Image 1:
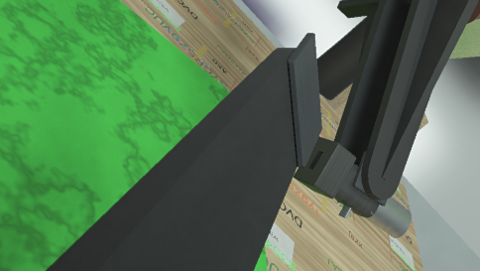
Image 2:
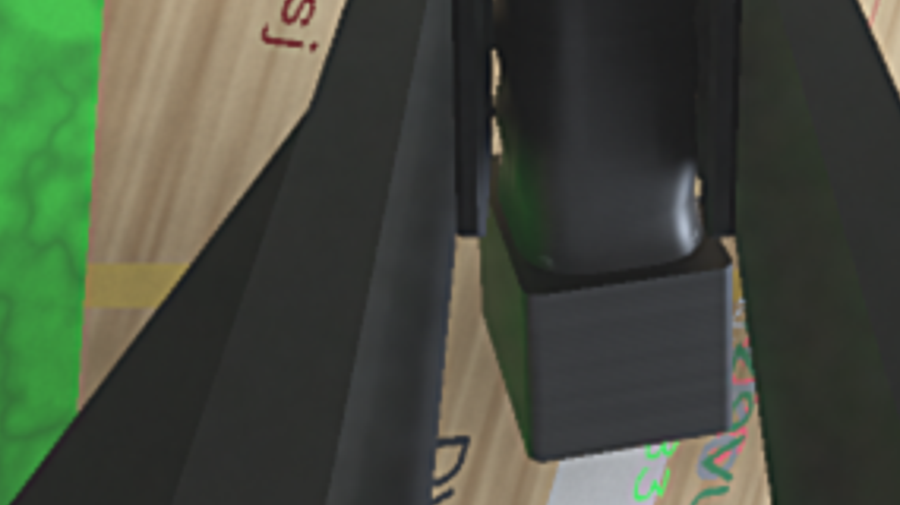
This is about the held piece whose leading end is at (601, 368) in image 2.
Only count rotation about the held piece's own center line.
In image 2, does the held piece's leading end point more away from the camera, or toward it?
away
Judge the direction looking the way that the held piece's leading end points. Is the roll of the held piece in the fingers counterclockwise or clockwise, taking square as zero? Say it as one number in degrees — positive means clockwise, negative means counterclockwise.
-12.6
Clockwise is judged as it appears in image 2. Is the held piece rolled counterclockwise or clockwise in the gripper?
counterclockwise
